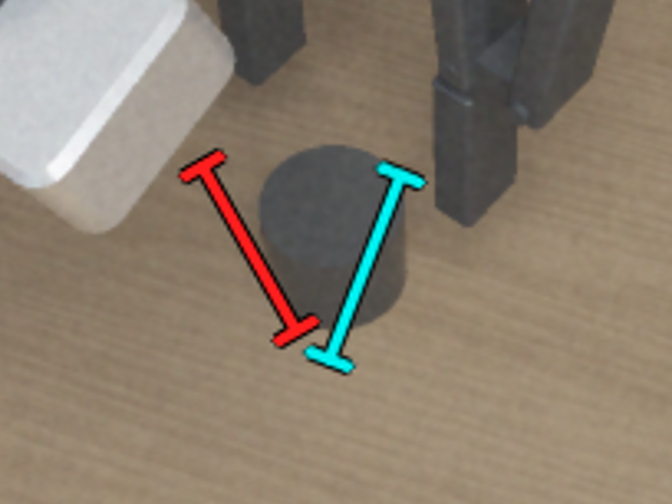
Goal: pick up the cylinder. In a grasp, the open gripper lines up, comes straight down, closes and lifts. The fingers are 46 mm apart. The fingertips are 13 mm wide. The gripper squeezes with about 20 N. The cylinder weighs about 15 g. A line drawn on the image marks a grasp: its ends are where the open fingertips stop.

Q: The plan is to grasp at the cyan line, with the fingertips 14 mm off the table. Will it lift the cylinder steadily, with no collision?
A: Yes.
